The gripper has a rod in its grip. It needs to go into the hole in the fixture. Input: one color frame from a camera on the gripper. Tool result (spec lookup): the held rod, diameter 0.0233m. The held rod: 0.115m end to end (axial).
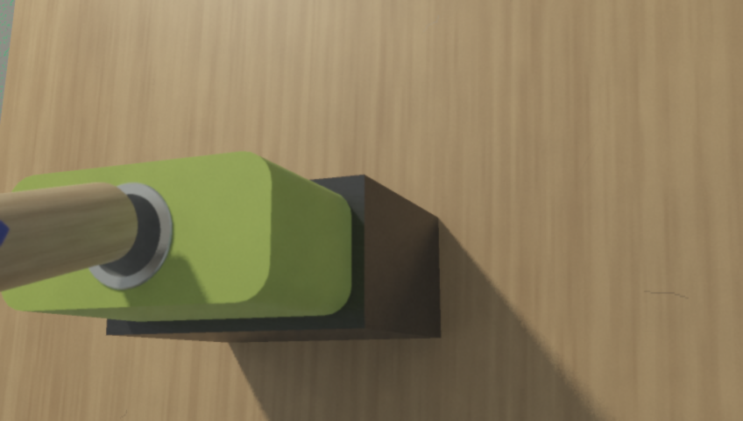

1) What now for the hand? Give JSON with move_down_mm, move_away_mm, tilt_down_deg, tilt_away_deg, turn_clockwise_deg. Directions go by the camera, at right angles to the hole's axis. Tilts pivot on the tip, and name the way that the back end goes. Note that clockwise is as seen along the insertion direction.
{"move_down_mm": 2.1, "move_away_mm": -0.3, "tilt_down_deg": -15, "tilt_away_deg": 8, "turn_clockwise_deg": 0}
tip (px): [102, 222]
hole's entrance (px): [125, 235]
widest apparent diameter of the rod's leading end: 81 px
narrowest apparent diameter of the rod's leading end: 68 px
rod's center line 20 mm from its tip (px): [56, 231]
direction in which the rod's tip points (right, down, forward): [0.29, -0.10, 0.95]
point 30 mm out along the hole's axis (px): [53, 218]
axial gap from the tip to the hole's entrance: 10.8 mm
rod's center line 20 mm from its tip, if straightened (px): [52, 210]
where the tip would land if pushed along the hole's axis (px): [126, 228]
